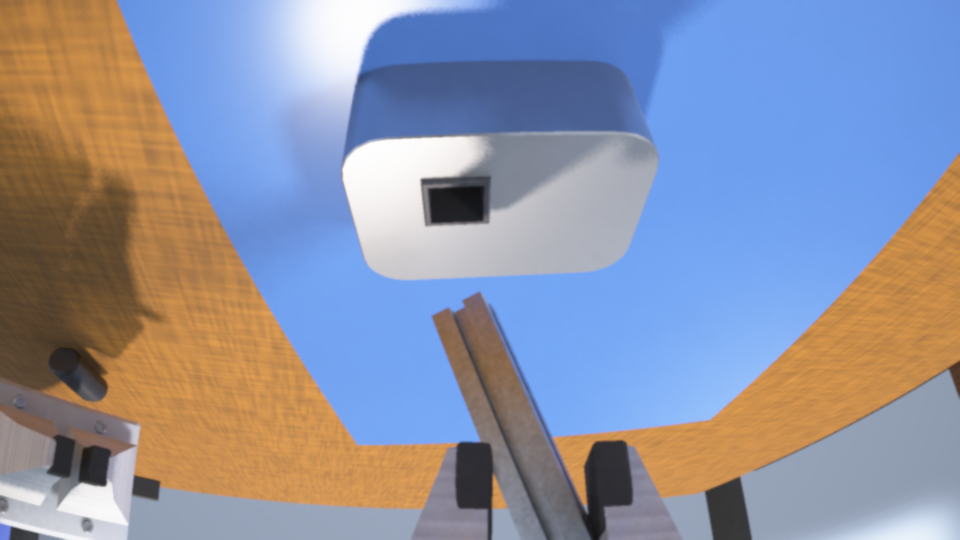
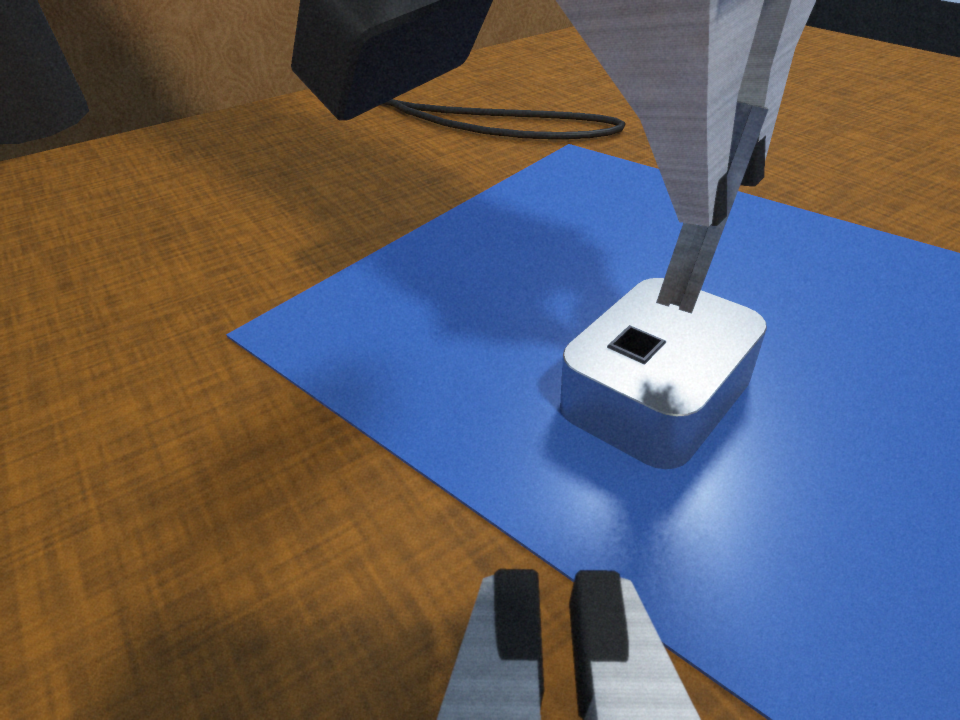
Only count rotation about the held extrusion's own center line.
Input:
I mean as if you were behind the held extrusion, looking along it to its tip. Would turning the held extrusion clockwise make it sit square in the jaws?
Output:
Yes
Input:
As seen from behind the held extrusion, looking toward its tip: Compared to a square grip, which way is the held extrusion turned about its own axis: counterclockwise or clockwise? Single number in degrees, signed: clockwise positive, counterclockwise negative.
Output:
-18
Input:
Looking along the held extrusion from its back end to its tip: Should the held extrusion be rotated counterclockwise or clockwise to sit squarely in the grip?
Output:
Clockwise
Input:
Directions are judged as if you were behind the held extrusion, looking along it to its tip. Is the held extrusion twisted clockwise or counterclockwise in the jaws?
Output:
Counterclockwise
